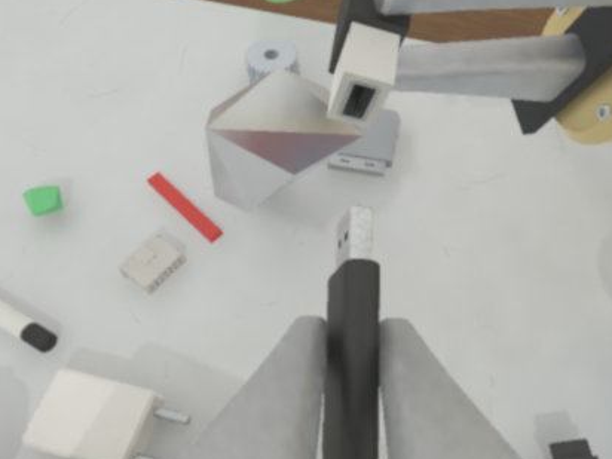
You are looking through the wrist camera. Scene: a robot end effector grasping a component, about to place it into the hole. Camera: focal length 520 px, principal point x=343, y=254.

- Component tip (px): x=353, y=216
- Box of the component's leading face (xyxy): [336, 204, 372, 226]
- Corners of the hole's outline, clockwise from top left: x=354, y=83, x=376, y=89, x=361, y=119, x=341, y=114
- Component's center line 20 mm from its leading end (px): x=351, y=309
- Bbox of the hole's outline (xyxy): [341, 83, 376, 119]
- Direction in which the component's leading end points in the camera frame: [0.03, -0.95, 0.30]
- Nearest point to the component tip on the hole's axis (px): x=341, y=214
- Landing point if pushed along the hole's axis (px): x=369, y=103
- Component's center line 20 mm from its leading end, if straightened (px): x=340, y=308
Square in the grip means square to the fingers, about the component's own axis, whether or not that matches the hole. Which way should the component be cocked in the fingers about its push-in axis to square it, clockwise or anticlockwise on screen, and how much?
anticlockwise, 15.0°
